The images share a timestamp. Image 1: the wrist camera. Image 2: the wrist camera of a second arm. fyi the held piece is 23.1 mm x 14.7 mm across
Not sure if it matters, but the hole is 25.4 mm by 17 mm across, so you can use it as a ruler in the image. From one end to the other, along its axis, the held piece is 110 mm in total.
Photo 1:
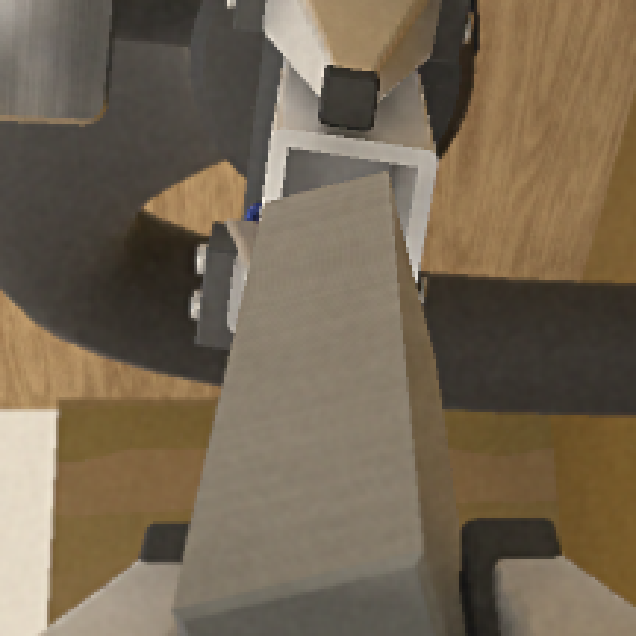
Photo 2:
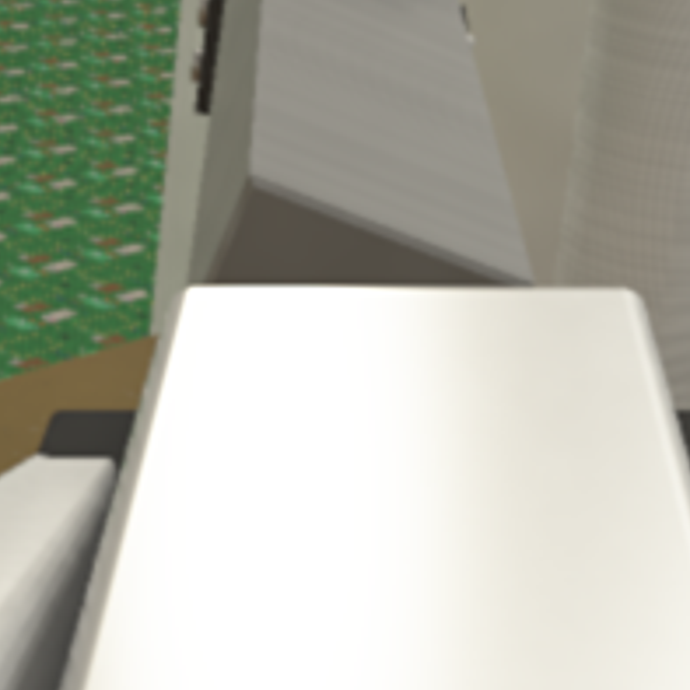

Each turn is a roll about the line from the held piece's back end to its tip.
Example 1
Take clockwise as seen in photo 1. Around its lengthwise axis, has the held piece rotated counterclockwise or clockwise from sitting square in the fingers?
Counterclockwise
